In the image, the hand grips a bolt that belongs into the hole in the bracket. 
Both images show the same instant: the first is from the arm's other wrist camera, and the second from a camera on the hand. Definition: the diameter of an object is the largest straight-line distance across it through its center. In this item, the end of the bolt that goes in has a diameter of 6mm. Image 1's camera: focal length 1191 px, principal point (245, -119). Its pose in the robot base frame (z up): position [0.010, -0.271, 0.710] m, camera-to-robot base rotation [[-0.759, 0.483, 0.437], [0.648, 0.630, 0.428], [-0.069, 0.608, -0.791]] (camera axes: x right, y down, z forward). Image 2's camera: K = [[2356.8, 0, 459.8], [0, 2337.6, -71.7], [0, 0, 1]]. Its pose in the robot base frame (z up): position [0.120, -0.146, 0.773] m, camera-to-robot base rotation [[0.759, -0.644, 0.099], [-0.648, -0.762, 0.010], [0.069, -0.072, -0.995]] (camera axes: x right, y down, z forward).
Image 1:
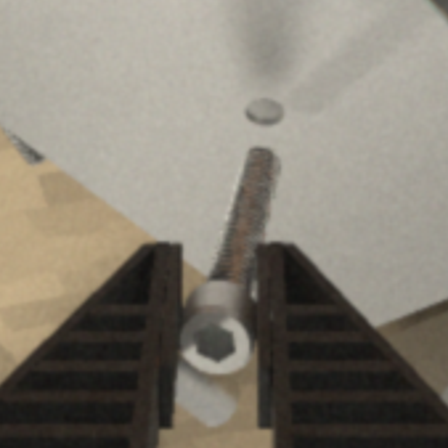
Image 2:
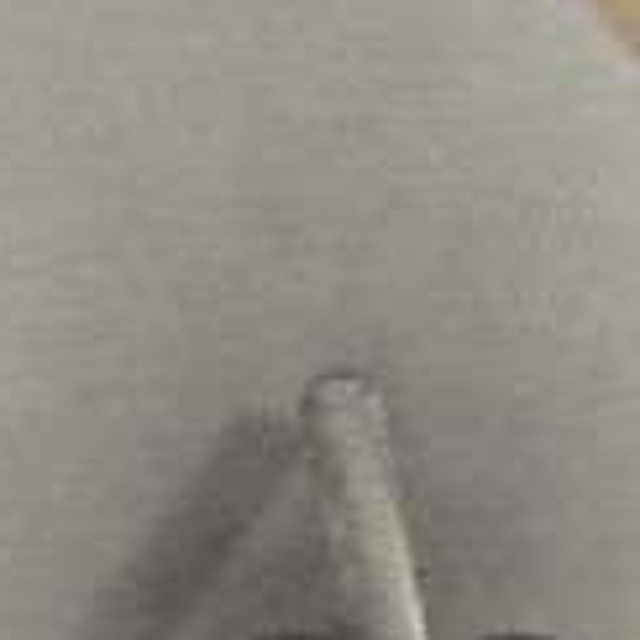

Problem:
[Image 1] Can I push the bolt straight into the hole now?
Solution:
Not yet. Swing the bolt's tail end 5° right and 22° farther from the camera, pivoting on its tip. Shift the bolt 1.2 mm closer to the camera. Then push it straight in.
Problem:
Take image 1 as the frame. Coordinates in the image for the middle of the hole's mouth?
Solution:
(265, 112)
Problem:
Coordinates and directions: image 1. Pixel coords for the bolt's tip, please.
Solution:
(262, 162)
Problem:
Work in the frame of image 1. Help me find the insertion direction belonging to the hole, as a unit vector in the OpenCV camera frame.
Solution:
[0.07, -0.61, 0.79]
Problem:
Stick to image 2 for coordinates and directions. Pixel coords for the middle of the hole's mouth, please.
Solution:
(339, 411)
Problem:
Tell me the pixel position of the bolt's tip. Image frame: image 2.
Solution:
(341, 410)
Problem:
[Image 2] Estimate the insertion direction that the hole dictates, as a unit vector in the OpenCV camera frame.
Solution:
[-0.07, 0.07, 1.00]
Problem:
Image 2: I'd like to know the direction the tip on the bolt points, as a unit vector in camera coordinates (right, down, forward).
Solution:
[-0.14, -0.31, 0.94]
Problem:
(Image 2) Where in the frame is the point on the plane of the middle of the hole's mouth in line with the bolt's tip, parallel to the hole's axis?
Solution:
(339, 396)
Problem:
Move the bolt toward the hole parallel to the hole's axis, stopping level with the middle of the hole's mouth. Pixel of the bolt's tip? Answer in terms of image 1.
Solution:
(265, 117)
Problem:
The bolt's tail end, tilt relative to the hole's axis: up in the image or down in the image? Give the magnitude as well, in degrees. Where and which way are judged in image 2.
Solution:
22° down
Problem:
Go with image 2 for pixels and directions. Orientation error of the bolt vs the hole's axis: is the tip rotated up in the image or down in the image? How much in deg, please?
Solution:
22° up
